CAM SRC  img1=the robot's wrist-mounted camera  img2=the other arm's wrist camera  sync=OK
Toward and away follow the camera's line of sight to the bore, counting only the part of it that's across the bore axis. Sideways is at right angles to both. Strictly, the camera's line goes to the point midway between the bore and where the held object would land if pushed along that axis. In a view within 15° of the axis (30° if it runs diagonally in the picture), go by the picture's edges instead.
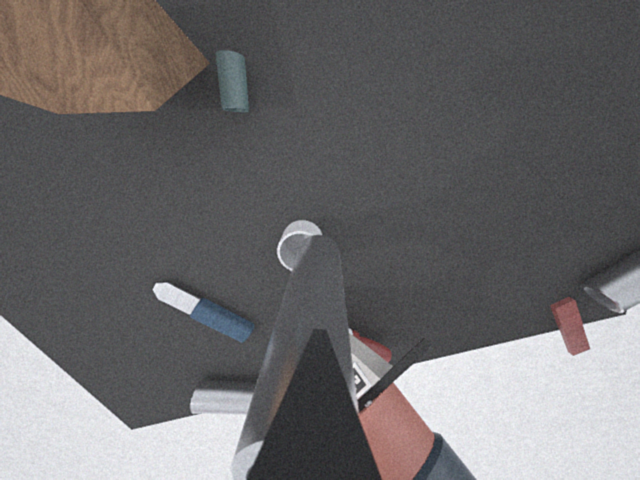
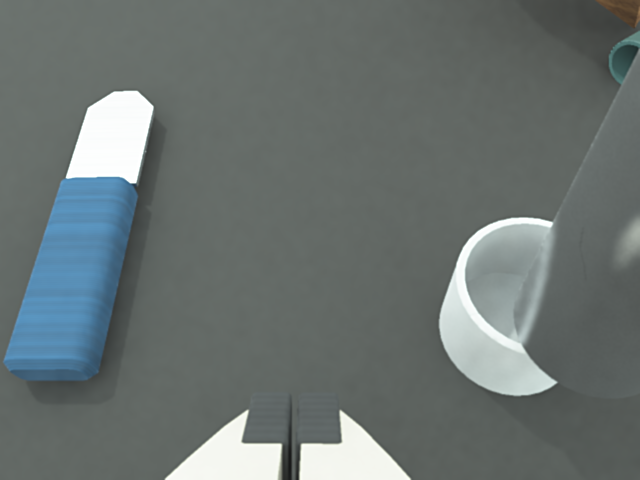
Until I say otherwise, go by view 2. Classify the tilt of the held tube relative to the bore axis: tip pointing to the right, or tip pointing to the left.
right
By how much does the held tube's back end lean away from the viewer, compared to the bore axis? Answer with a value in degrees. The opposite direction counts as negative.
1
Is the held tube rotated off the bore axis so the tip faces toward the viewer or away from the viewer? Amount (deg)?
1° toward
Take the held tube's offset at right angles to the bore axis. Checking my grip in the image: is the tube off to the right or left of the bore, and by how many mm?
Right, 13.7 mm
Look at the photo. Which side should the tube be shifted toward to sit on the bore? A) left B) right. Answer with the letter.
A
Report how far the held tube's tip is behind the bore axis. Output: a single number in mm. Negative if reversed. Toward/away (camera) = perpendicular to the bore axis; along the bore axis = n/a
-2.8
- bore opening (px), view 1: [300, 252]
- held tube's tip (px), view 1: [318, 254]
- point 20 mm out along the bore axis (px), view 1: [298, 265]
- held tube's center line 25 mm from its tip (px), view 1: [317, 270]
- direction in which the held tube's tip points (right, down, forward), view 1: [0.03, -0.37, 0.93]
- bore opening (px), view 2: [536, 281]
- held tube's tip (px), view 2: [590, 324]
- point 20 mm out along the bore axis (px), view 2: [566, 233]
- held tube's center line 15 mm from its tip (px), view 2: [619, 289]
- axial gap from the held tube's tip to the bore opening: 2.2 mm
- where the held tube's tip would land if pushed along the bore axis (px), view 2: [586, 329]
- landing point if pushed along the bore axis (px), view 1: [318, 252]
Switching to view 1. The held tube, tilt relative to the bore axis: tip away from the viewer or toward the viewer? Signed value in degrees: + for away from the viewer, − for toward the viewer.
1
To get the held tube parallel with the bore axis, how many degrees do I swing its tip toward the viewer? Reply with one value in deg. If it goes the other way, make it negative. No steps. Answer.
1
